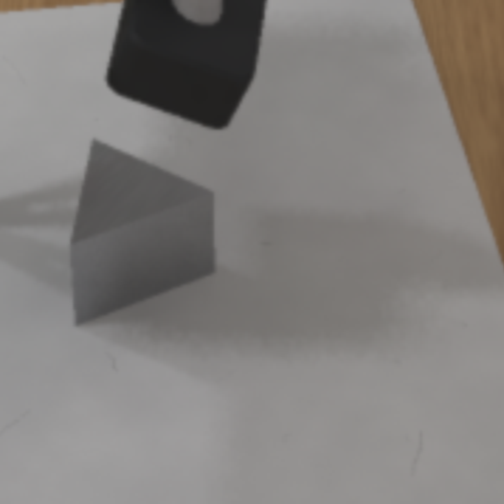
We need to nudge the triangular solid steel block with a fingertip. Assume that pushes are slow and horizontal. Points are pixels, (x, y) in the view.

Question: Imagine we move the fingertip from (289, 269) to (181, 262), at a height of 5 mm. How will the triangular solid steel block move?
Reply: It slides along with almost no turn.
